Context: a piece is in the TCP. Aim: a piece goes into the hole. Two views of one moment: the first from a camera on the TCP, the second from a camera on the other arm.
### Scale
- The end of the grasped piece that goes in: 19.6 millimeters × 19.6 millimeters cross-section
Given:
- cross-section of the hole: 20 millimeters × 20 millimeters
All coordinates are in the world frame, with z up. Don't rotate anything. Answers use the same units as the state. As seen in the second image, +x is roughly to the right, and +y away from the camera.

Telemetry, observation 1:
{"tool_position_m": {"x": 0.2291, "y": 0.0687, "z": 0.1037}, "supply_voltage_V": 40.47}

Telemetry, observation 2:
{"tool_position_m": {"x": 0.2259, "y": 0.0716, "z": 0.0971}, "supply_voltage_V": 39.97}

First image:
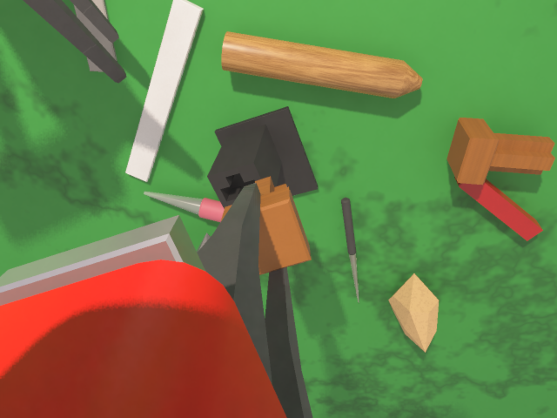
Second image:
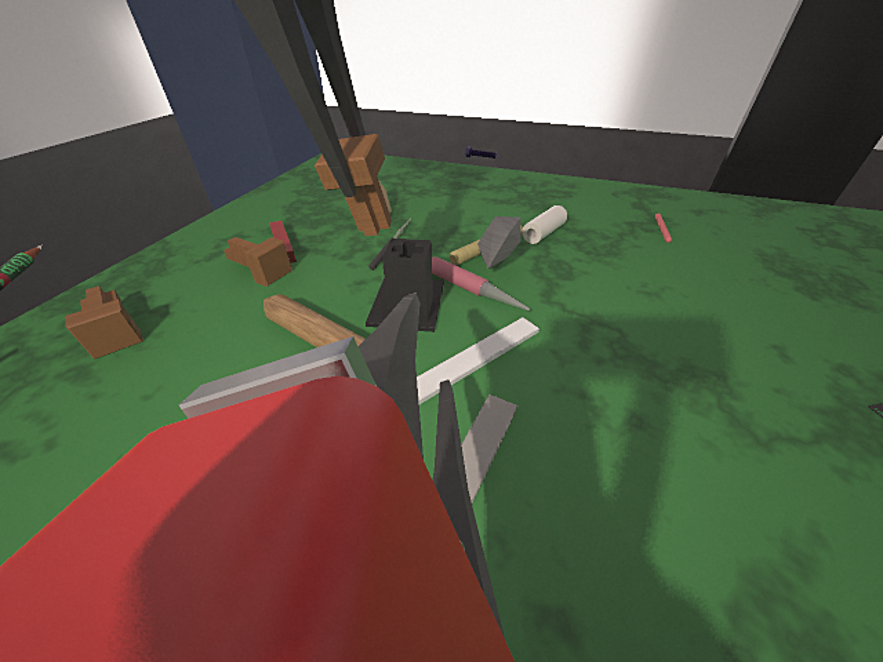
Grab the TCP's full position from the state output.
{"x": 0.2259, "y": 0.0716, "z": 0.0971}

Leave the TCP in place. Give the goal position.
{"x": 0.2259, "y": 0.0716, "z": 0.0971}

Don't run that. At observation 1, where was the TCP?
{"x": 0.2291, "y": 0.0687, "z": 0.1037}

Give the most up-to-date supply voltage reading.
39.97 V
